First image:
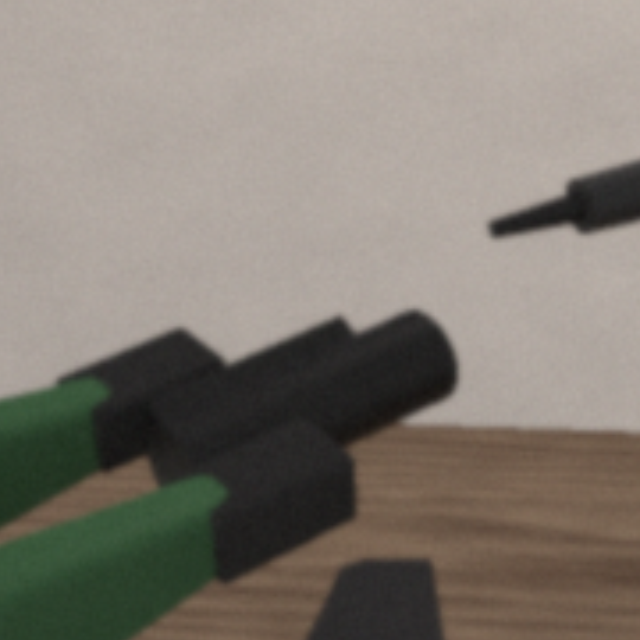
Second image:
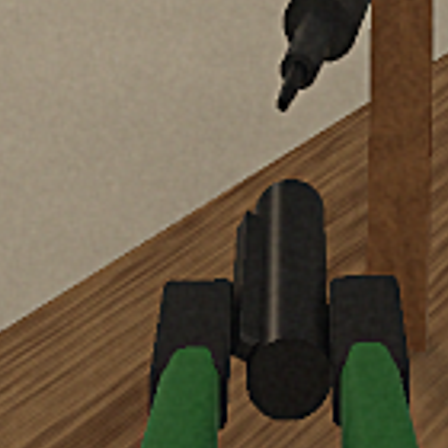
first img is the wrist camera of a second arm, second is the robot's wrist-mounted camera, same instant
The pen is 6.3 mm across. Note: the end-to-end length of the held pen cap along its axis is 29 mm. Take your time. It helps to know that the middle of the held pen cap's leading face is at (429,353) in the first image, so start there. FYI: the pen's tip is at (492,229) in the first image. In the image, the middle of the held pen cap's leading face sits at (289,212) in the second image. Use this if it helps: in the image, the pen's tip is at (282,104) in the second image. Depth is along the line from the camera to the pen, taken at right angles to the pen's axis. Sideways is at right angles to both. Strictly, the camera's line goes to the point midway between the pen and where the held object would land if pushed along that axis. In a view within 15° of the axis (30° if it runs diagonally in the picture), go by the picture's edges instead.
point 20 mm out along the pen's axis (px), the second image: (242,189)
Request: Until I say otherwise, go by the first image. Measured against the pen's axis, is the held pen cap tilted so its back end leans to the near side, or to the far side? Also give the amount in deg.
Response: 12° to the near side
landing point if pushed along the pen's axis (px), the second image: (304,174)
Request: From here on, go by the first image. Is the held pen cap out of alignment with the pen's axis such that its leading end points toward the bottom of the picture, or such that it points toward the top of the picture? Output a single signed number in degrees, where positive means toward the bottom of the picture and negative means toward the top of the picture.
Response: -7
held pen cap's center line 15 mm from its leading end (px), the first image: (304,412)
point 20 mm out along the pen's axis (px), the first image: (300,280)
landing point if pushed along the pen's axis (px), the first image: (507,331)
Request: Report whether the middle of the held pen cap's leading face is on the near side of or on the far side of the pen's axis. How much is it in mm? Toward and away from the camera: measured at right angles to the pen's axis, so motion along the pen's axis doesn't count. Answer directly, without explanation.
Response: 2.9 mm to the far side
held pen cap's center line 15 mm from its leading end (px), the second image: (289,288)
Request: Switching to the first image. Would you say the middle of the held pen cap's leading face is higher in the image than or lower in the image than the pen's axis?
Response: lower
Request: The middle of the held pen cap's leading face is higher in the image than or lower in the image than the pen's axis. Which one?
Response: lower
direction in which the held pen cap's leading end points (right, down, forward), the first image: [0.81, -0.37, 0.46]
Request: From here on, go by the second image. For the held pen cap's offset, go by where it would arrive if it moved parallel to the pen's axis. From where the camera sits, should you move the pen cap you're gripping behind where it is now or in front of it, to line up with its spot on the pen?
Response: In front
